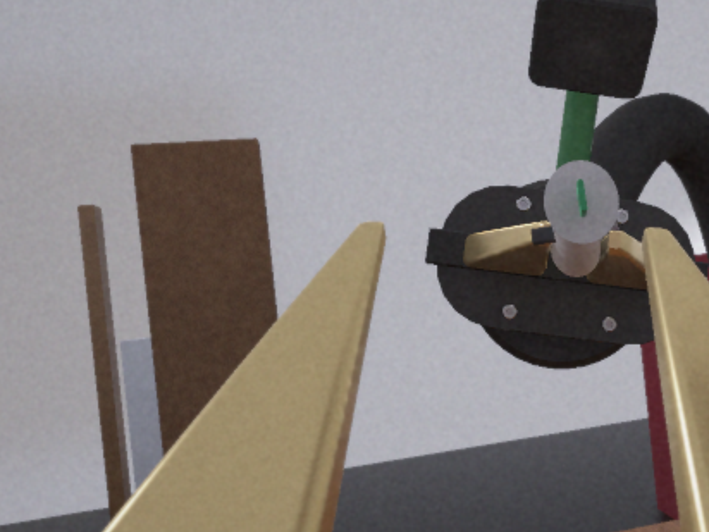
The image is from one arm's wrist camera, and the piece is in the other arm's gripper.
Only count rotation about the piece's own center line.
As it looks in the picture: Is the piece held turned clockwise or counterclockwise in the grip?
counterclockwise
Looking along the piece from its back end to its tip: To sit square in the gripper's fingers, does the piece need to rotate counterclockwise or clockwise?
counterclockwise
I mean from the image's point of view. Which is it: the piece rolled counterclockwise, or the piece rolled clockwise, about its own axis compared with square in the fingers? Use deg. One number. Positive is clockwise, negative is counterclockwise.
-15
